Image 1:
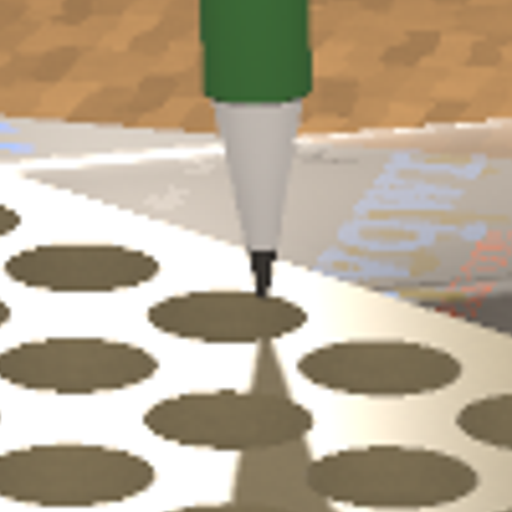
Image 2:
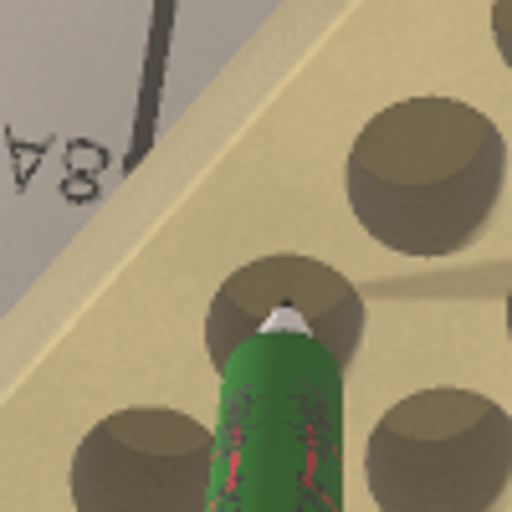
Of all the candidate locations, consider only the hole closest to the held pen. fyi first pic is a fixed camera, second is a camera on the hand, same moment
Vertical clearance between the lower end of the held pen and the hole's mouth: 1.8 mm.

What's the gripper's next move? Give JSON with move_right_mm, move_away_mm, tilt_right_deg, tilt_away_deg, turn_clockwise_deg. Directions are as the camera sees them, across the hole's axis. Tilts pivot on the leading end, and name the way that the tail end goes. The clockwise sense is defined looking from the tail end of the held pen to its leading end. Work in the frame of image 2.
{"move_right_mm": 0.0, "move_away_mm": 3.2, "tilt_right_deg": 1, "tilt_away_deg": -2, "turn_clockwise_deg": 0}
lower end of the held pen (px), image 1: [263, 298]
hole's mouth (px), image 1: [226, 316]
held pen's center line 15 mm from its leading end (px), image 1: [258, 133]
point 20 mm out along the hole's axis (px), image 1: [227, 98]
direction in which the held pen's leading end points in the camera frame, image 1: [0.01, 0.89, 0.45]
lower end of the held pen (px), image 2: [287, 303]
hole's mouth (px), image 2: [286, 332]
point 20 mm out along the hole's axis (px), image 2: [287, 413]
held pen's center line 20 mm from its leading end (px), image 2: [281, 391]
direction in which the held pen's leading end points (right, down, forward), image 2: [0.05, -0.28, 0.96]
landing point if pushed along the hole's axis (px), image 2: [286, 297]
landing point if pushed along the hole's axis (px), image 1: [262, 317]
